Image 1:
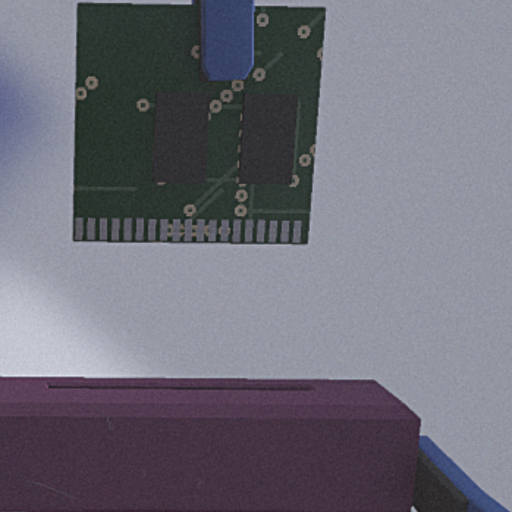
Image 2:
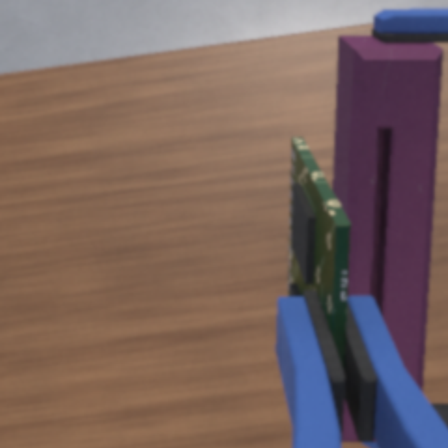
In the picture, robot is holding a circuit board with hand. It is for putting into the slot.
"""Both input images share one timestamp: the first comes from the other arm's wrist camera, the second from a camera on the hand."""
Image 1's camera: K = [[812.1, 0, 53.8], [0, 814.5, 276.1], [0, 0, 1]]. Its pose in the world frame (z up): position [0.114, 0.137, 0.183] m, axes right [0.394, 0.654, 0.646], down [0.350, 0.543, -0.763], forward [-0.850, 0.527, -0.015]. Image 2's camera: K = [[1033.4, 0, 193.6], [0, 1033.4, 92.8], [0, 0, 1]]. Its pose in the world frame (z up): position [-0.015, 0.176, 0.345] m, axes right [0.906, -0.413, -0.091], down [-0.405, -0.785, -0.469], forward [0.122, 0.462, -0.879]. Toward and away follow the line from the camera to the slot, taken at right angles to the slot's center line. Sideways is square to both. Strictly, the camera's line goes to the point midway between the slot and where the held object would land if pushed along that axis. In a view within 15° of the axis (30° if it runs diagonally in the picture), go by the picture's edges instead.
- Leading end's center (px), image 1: [189, 242]
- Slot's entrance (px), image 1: [179, 386]
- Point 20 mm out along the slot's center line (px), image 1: [186, 254]
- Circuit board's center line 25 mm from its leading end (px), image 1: [197, 87]
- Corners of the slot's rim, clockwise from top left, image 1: [48, 382], [308, 385], [313, 389], [48, 387]
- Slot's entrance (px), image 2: [380, 245]
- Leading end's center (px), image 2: [293, 267]
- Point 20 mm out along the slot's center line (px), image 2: [409, 293]
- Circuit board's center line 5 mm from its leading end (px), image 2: [297, 280]
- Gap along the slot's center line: 19.1 mm
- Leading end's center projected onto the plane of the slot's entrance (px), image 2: [278, 224]
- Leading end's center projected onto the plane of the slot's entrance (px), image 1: [184, 353]
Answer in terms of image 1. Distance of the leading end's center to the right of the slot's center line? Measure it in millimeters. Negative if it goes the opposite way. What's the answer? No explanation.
+0.5
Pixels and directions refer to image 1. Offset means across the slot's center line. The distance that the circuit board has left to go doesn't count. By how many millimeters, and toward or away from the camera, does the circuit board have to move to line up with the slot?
17.3 mm toward the camera.
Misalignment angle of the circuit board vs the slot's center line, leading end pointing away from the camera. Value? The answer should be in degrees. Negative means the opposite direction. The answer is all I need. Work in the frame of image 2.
0
